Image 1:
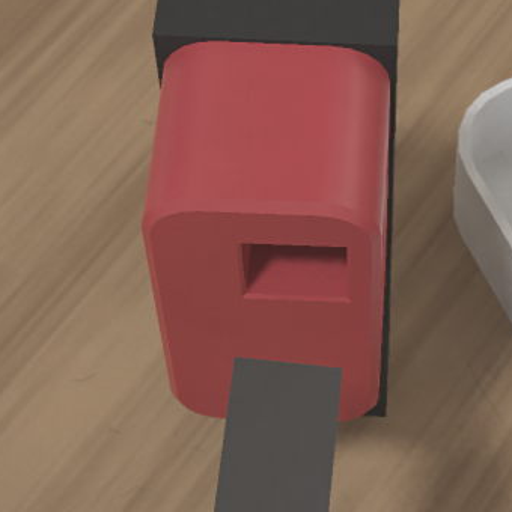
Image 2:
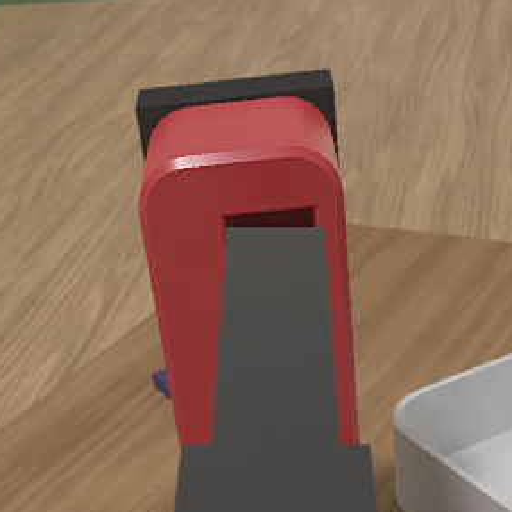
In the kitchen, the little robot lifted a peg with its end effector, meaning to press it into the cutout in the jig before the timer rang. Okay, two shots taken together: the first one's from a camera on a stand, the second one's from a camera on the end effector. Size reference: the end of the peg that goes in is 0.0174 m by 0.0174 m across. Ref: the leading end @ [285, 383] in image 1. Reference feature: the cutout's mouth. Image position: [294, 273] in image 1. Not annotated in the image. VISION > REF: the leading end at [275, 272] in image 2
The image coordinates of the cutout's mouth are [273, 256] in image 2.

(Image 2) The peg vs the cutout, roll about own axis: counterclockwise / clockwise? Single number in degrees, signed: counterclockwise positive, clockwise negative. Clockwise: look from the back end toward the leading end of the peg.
-6

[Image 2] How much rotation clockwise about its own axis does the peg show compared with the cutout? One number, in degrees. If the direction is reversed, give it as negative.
+6

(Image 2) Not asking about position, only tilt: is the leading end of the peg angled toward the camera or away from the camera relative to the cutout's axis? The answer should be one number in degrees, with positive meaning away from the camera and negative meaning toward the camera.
-3

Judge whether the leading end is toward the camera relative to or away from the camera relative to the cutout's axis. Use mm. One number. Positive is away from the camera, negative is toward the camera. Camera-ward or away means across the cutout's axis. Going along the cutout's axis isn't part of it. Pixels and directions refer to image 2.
-7

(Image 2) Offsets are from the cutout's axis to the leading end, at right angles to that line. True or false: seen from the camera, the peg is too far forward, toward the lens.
True

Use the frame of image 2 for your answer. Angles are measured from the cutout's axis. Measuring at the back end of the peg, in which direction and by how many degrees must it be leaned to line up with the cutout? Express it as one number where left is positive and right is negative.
-2°

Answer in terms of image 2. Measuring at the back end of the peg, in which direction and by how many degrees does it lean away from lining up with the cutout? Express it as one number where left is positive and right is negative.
+2°
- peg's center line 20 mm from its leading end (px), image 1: [271, 501]
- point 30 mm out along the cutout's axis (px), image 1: [281, 432]
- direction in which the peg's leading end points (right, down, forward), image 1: [0.04, -0.83, 0.55]
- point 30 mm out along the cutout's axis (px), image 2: [277, 321]
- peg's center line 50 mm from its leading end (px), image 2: [275, 425]
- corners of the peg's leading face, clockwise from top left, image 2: [226, 227], [324, 227], [322, 315], [229, 315]
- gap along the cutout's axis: 25 mm
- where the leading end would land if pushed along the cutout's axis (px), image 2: [272, 221]
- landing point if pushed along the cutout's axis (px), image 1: [296, 252]

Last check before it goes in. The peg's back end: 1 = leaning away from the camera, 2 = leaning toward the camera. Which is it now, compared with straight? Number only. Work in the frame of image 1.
1

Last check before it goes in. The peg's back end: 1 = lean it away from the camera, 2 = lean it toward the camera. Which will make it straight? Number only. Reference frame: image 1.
2
